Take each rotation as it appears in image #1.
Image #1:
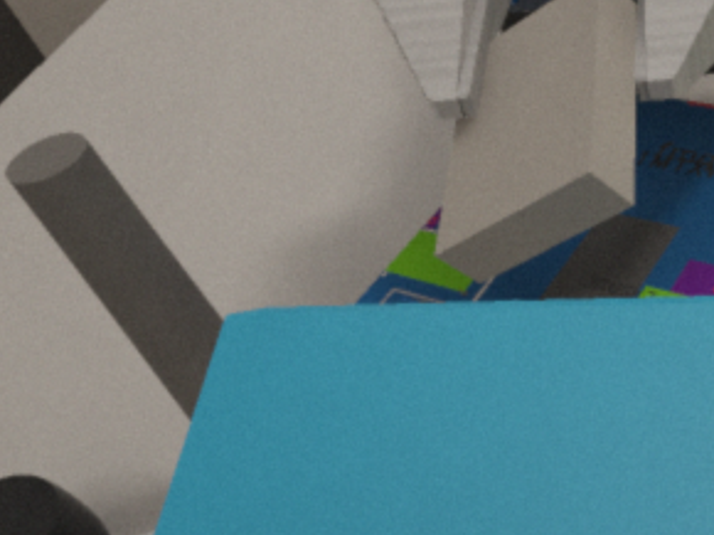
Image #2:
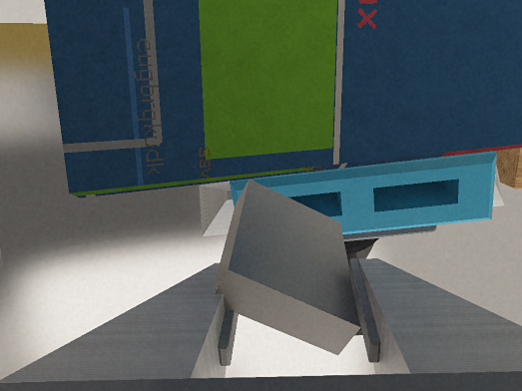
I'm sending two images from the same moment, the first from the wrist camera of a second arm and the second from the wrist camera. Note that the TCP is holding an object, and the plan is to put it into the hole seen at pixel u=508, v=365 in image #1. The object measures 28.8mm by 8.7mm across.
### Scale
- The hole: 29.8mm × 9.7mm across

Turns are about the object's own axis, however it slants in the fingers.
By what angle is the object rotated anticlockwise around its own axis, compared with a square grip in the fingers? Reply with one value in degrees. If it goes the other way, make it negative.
30
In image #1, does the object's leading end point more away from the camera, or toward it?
toward
